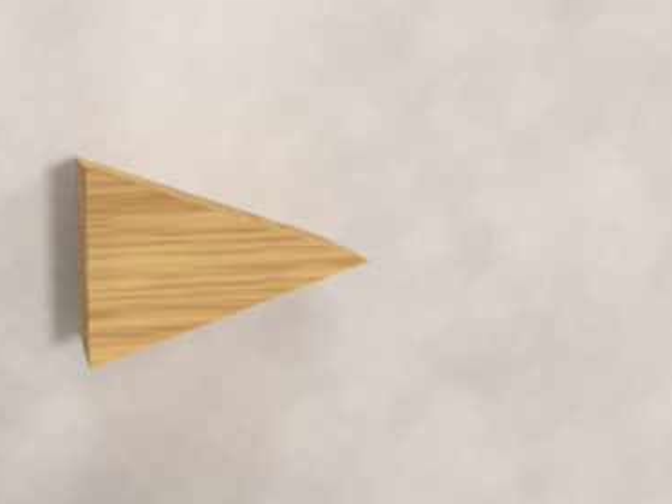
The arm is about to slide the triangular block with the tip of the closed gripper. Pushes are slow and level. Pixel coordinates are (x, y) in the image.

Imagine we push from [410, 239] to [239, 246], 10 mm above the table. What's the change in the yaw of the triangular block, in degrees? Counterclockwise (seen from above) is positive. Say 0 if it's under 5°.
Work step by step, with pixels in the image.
In the image, it goes mostly left.
The center of mass is at [169, 254]. Projected to the push's height, it's at [163, 248].
The push's line passes through the center of mass.
Pushing left, through the center of mass, slides it with almost no turn.
Answer: 0
